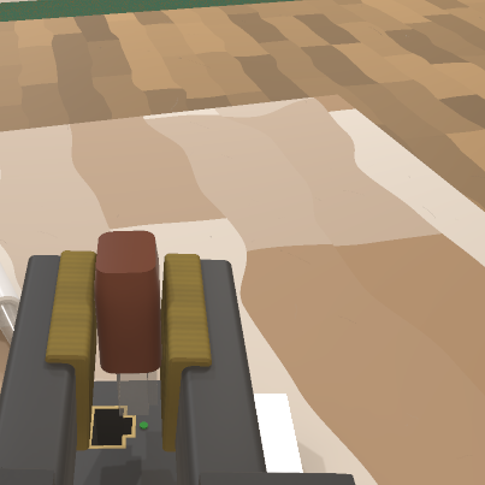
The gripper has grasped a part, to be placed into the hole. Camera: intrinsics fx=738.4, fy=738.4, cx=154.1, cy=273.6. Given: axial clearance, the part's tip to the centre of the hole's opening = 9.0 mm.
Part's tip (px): (134, 398)
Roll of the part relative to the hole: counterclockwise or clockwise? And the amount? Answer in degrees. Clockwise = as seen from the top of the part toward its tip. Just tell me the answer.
Counterclockwise, 1°
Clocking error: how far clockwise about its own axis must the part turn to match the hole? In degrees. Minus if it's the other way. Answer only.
+1
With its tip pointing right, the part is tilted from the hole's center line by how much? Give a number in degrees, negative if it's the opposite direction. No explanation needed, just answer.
0
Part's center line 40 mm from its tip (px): (126, 251)
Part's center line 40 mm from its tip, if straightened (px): (126, 253)
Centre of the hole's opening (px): (107, 426)
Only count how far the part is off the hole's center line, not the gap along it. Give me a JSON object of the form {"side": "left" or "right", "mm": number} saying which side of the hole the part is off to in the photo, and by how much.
{"side": "right", "mm": 6.6}
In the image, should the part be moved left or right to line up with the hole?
Left
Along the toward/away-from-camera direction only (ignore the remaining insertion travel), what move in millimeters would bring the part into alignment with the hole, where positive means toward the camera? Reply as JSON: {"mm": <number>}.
{"mm": -0.7}
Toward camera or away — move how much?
0.7 mm away from the camera.
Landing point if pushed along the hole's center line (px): (135, 426)
